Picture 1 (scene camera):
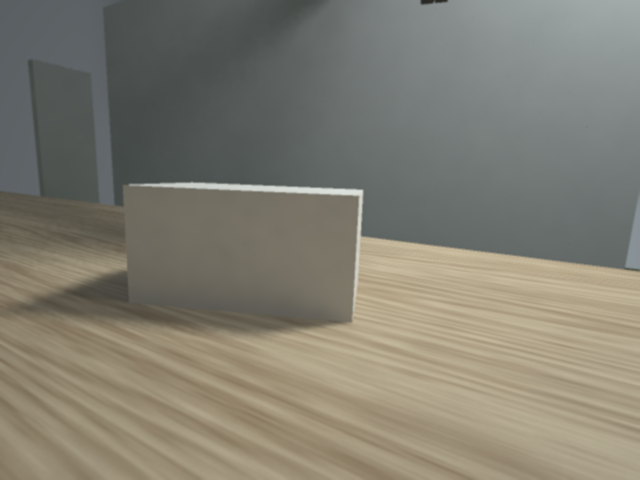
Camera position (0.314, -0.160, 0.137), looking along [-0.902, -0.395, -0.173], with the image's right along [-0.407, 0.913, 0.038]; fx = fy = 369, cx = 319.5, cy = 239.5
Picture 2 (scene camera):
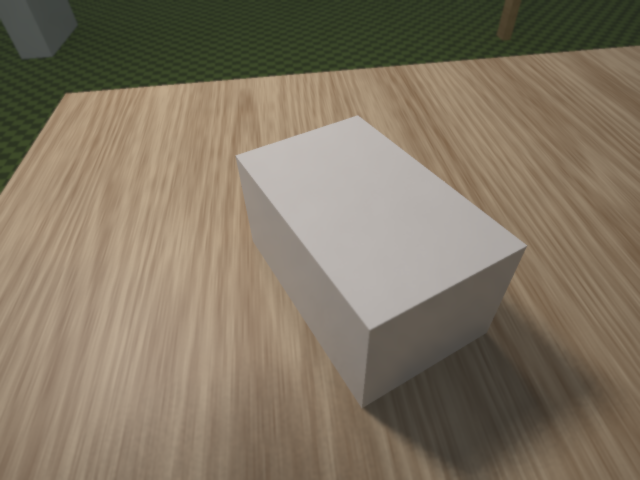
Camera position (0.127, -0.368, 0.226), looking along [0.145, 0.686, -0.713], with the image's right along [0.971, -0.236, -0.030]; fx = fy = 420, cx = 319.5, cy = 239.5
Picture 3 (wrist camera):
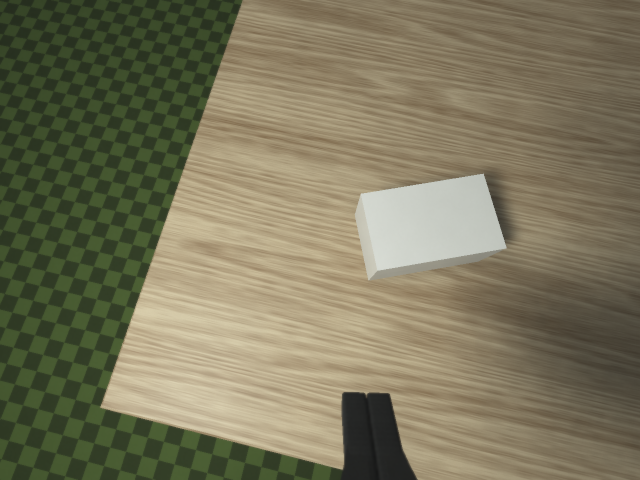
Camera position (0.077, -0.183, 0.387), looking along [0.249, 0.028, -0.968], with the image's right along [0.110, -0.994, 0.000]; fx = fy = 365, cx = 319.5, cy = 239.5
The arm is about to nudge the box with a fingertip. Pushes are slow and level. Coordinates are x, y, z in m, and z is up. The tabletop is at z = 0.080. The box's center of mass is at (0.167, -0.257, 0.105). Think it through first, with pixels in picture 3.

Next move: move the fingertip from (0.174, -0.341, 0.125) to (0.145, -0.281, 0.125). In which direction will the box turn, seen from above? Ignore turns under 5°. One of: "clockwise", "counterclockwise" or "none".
Center of mass: (423, 229)
Path: (543, 225) to (462, 254)
Looking along the push, its line passes 0.030 m left of the center of mass.
Pushing on the left turns it clockwise.
Answer: clockwise
